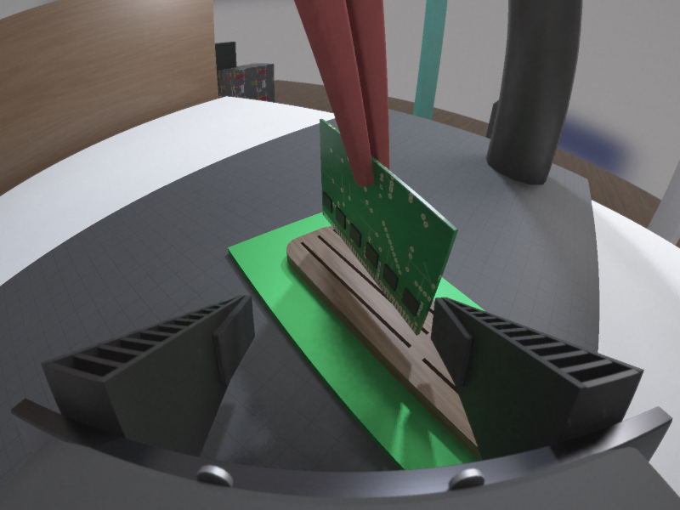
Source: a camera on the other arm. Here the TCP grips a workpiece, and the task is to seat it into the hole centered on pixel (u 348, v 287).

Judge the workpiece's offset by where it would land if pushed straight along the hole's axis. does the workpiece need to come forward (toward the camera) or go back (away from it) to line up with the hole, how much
forward, 3.6 mm
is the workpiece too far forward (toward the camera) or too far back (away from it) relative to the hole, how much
too far back, 3.6 mm
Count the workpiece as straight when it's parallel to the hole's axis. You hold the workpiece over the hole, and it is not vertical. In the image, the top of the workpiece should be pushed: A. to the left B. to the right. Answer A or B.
B
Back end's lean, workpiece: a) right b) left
b
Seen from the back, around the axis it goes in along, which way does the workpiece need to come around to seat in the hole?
Counterclockwise
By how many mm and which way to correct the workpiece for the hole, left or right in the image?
6.4 mm left
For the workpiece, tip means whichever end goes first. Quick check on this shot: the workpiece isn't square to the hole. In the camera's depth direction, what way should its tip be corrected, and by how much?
Toward the camera, 6°
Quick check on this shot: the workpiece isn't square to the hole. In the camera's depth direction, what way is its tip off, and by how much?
Away from the camera, 6°
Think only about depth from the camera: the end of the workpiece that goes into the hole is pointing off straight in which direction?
Away from the camera
